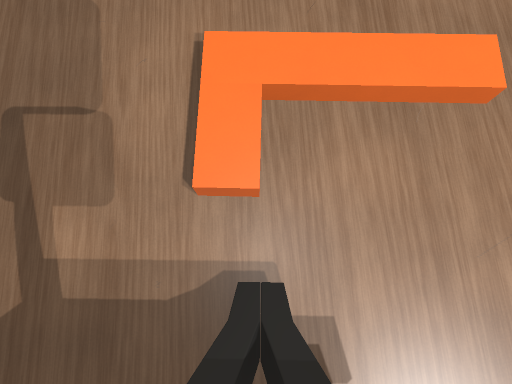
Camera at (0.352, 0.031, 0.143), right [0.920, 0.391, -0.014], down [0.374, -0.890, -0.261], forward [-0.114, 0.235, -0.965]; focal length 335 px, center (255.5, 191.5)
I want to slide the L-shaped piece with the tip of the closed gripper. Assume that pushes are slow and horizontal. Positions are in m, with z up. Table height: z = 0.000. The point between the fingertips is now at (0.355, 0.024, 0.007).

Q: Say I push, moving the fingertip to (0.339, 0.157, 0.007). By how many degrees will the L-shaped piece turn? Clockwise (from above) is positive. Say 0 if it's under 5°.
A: 0

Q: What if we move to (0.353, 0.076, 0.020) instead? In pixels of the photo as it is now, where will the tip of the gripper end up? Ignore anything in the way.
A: (307, 172)

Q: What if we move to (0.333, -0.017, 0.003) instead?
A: (165, 382)

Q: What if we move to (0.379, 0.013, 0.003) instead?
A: (307, 355)

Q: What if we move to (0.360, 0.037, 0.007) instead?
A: (286, 275)

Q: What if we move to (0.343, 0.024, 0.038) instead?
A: (223, 291)

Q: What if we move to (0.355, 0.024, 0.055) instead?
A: (260, 313)
